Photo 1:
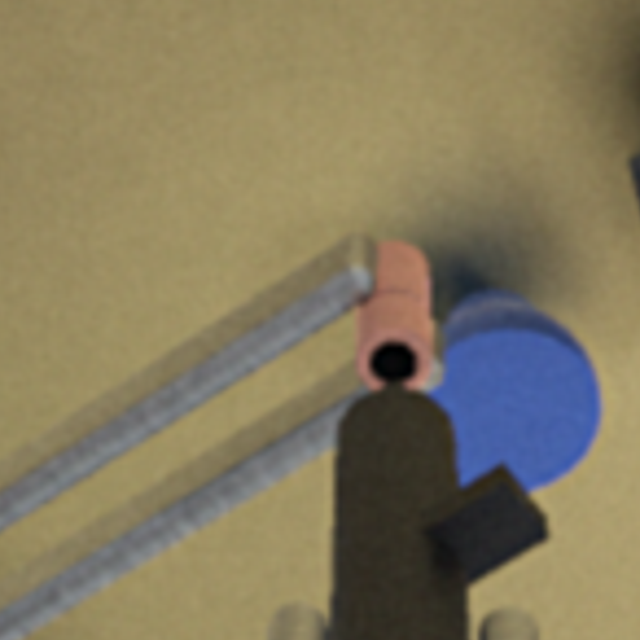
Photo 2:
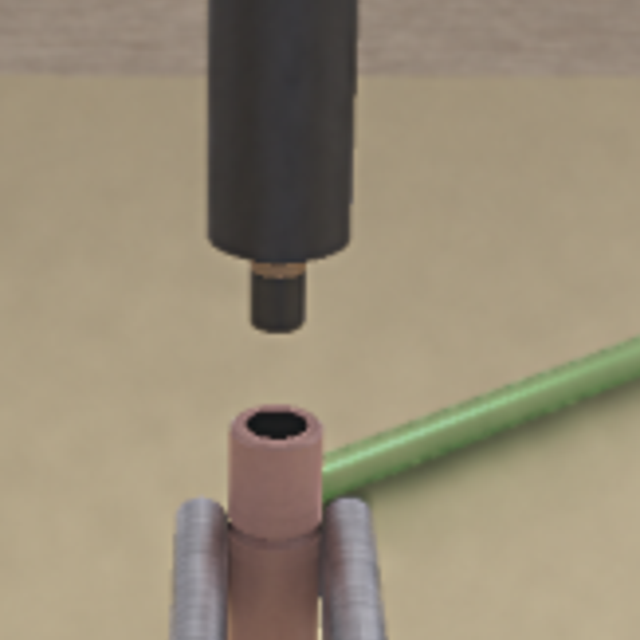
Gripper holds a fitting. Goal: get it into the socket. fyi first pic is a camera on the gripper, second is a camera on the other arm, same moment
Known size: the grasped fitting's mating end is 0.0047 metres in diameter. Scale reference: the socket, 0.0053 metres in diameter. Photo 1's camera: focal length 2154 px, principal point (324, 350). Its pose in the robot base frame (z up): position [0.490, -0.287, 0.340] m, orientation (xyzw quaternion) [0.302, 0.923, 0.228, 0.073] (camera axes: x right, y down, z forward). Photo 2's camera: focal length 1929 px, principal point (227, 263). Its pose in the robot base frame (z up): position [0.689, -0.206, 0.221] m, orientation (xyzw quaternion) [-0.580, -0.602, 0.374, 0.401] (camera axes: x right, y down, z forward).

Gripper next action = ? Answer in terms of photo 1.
It's lined up and straight, so guide it straight in.
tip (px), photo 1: (394, 403)
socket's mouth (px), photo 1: (393, 363)
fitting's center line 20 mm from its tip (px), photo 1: (397, 504)
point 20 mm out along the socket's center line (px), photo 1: (395, 456)
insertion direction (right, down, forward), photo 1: [0.02, -0.44, 0.90]
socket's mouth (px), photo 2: (276, 424)
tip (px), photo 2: (276, 322)
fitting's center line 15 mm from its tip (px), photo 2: (280, 151)
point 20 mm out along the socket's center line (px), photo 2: (280, 203)
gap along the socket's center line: 9.4 mm
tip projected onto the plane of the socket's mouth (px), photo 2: (275, 423)
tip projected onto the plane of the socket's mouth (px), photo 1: (394, 361)
